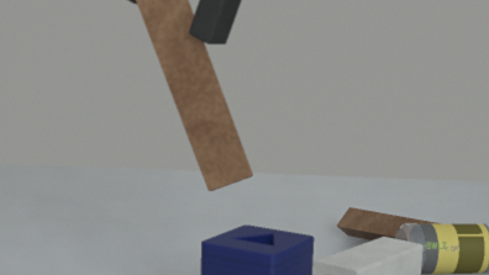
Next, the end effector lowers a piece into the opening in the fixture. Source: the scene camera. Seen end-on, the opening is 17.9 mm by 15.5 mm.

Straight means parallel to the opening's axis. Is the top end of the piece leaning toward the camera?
No
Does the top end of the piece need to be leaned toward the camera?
Yes
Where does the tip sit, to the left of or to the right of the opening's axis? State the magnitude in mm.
left, 9 mm
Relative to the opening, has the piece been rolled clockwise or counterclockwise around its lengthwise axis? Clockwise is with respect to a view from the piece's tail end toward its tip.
counterclockwise
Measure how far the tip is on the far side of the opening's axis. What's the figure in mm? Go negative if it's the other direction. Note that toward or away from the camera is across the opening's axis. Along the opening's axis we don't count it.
3
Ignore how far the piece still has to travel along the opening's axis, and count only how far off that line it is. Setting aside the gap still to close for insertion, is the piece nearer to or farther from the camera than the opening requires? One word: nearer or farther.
farther
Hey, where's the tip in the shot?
(234, 182)
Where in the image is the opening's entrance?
(259, 238)
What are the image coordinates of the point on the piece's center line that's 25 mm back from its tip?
(209, 115)
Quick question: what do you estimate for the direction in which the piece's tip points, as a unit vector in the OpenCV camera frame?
[0.33, 0.93, 0.18]
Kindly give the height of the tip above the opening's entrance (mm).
20 mm
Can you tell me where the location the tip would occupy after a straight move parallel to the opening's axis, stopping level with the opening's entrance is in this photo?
(233, 235)
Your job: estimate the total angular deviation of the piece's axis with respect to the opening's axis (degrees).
24°
